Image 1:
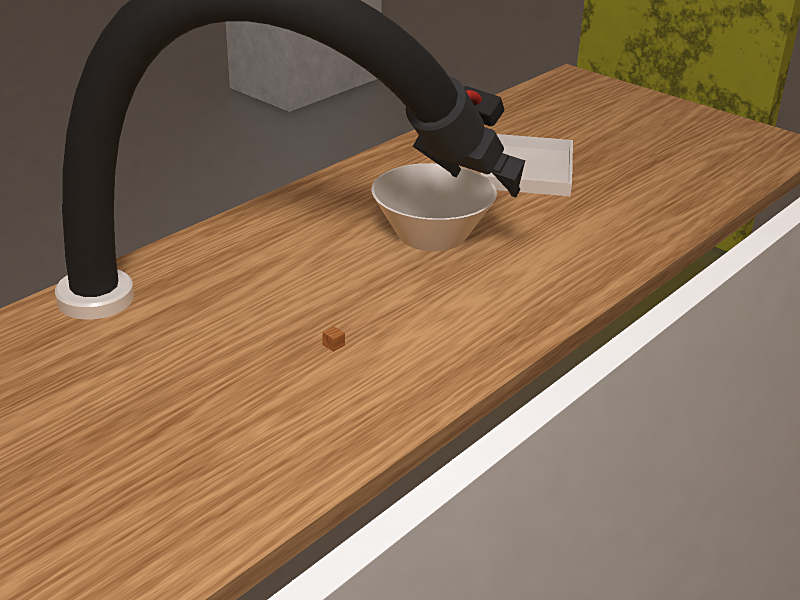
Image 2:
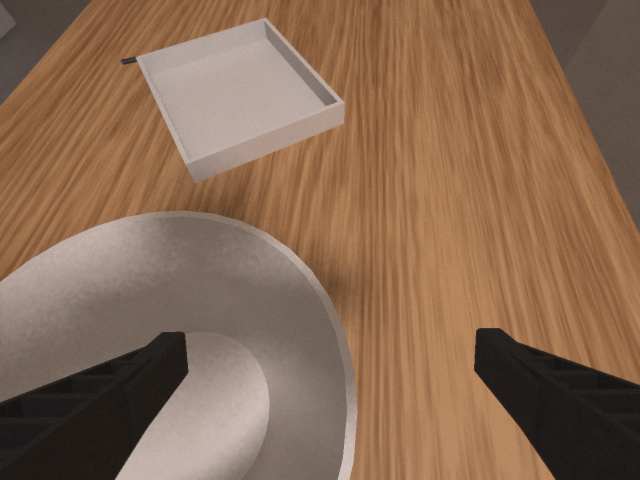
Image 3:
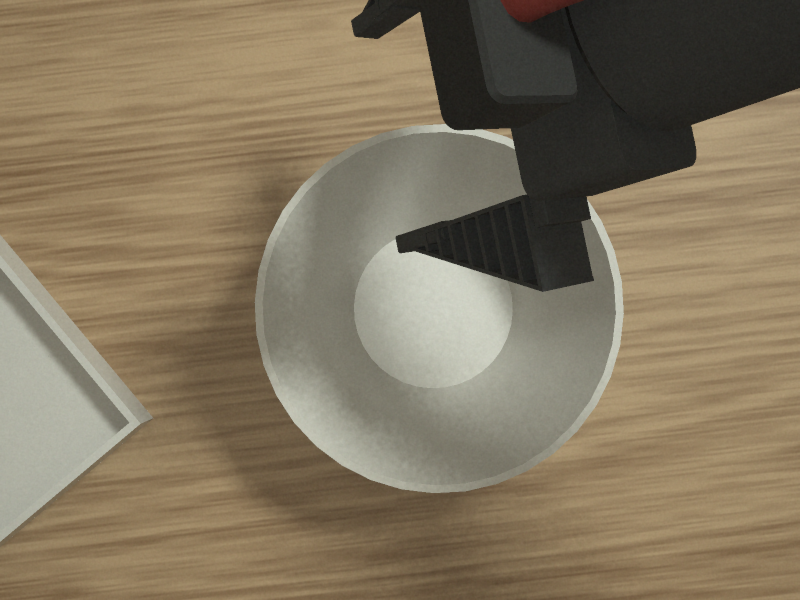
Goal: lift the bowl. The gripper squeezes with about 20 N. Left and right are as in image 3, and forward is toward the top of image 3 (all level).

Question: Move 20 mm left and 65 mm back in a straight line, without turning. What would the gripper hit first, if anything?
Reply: Nothing
